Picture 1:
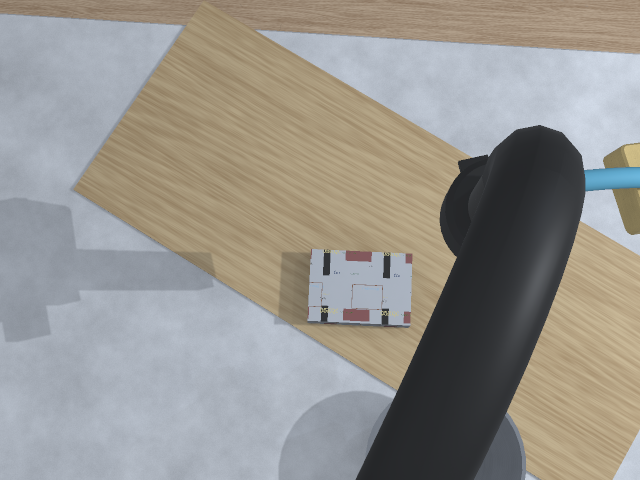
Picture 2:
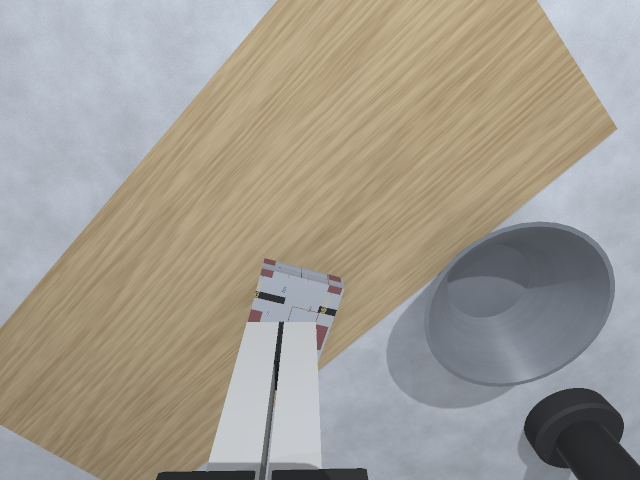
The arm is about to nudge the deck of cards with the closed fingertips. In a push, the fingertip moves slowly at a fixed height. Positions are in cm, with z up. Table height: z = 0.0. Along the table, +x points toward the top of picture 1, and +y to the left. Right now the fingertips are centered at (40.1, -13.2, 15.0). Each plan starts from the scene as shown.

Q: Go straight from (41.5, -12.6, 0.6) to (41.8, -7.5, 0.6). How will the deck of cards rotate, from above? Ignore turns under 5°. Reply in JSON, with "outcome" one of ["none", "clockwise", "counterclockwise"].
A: {"outcome": "counterclockwise"}

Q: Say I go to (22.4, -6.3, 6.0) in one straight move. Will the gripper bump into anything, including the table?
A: No

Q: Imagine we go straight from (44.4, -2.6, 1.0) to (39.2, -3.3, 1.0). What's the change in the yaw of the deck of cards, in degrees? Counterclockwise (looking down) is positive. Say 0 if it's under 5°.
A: 25

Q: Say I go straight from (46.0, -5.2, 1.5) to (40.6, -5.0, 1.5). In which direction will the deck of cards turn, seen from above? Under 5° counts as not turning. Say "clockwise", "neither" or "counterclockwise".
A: neither
